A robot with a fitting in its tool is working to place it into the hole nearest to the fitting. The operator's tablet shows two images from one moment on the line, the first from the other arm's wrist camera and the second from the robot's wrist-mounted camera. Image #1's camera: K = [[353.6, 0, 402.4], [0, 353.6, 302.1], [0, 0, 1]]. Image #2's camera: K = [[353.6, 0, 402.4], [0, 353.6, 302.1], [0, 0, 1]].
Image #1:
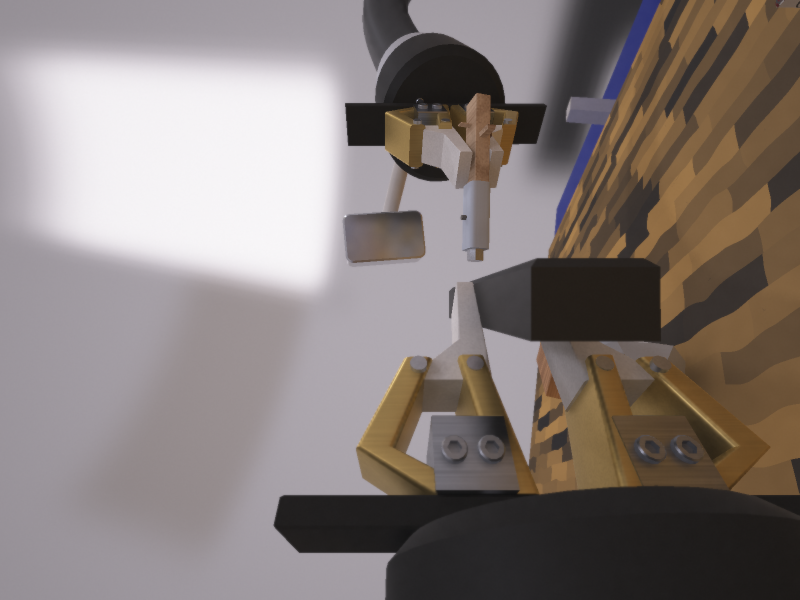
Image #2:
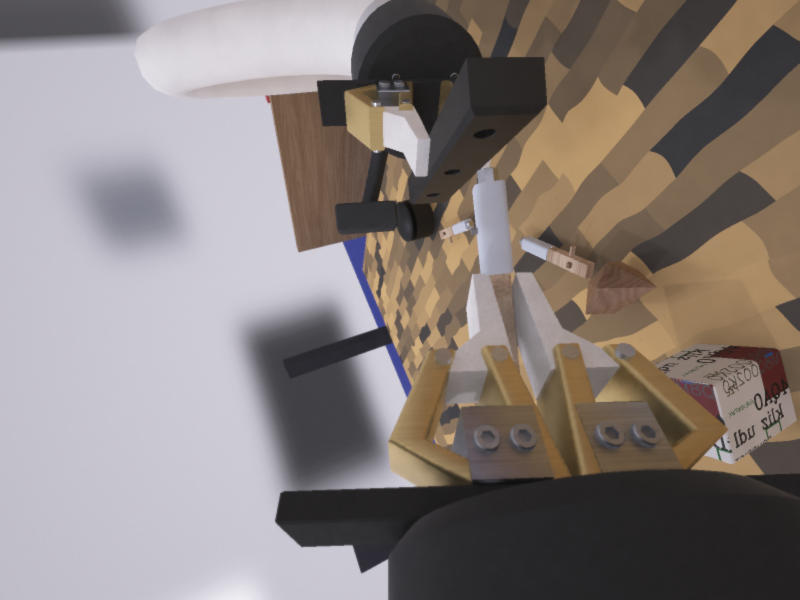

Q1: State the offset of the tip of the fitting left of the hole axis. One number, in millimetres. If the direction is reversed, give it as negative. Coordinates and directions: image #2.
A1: 0.2

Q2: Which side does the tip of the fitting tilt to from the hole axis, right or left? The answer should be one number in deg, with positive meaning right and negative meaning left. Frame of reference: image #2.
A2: -1

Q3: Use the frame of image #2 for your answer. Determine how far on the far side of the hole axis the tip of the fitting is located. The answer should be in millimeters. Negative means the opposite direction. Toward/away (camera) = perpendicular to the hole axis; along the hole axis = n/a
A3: 1.3

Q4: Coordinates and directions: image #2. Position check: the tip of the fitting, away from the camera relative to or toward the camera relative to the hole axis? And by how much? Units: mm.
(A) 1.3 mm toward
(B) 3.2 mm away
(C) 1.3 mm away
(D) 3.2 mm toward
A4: C
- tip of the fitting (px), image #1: (475, 261)
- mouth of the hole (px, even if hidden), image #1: (474, 286)
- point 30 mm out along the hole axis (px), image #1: (473, 223)
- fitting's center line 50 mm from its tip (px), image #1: (477, 156)
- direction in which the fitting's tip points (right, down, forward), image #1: [-0.02, 1.00, -0.01]
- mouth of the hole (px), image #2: (484, 134)
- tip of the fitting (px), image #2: (486, 170)
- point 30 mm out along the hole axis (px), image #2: (491, 222)
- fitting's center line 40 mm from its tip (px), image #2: (497, 284)
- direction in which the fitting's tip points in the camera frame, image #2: [-0.11, -0.99, -0.06]
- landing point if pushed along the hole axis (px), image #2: (484, 135)
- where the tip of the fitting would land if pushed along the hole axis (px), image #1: (475, 285)

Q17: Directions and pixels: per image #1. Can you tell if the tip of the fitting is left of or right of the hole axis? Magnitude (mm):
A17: right, 0.5 mm
